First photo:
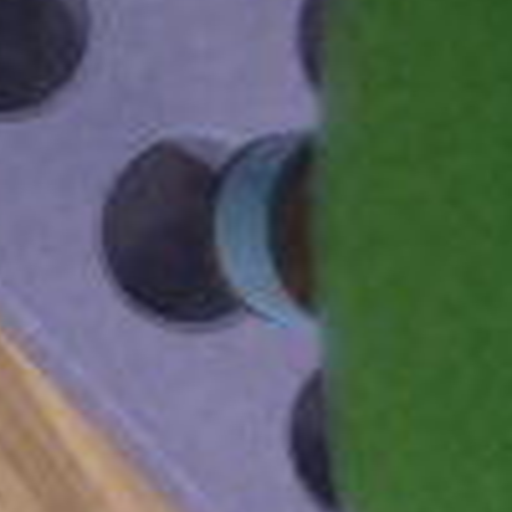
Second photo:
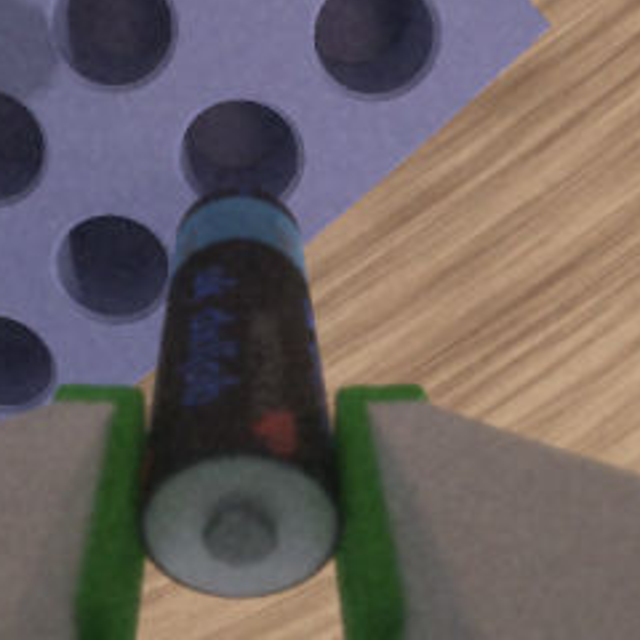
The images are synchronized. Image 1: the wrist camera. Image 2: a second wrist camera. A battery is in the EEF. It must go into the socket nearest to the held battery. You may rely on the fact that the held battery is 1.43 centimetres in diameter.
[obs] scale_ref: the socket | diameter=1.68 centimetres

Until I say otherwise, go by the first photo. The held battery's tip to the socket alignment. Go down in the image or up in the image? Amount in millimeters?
0 mm

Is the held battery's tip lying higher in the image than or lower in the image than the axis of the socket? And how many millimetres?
0 mm

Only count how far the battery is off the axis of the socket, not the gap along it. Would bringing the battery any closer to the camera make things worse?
Yes

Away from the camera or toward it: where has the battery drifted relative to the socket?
Toward it

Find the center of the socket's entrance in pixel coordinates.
(196,229)

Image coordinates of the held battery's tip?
(290,228)

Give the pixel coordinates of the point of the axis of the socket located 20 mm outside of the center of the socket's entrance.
(269,228)

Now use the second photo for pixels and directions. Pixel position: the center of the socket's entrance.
(238,158)

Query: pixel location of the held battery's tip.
(238,243)

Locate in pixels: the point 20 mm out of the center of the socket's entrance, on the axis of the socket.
(238,211)

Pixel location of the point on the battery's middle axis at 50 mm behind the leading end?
(240,531)

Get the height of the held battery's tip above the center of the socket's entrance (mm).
27 mm

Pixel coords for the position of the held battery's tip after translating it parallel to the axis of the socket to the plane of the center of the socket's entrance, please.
(238,165)

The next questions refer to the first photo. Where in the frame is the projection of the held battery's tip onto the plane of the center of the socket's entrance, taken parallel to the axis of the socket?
(186,229)

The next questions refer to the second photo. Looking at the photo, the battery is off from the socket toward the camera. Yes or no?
No

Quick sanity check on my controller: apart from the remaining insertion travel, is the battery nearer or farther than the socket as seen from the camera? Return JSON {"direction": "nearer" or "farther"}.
{"direction": "farther"}
